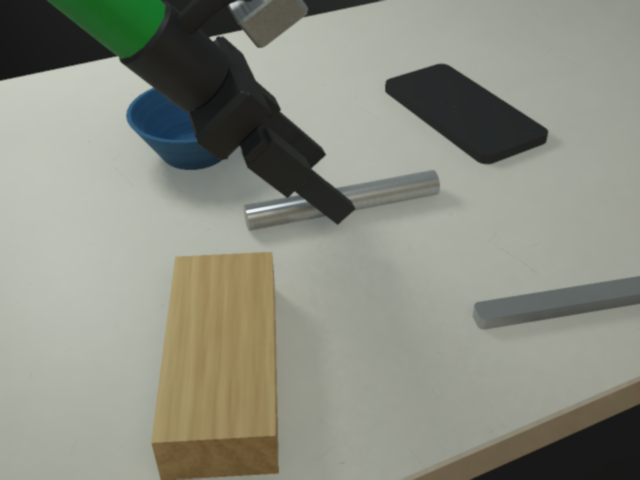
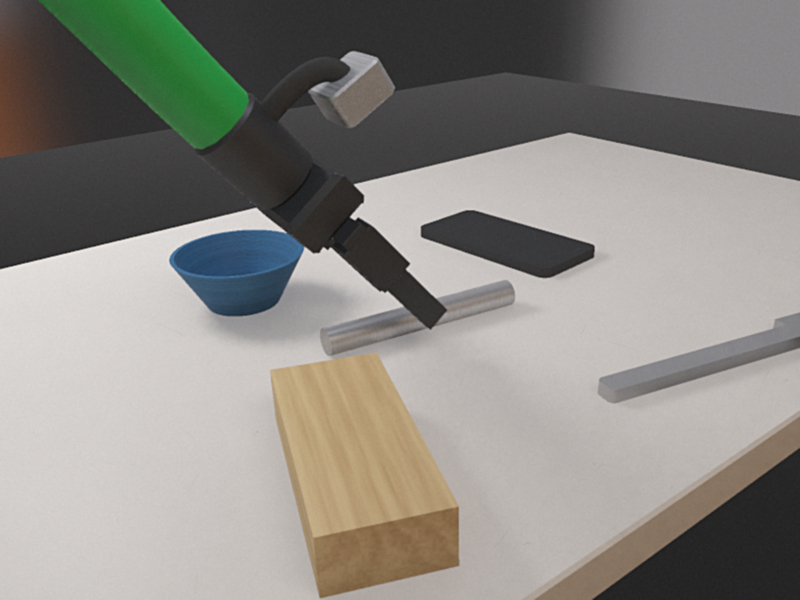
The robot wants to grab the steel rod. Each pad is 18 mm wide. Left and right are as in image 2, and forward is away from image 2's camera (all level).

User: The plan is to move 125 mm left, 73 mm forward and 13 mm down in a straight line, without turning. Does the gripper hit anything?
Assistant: Yes
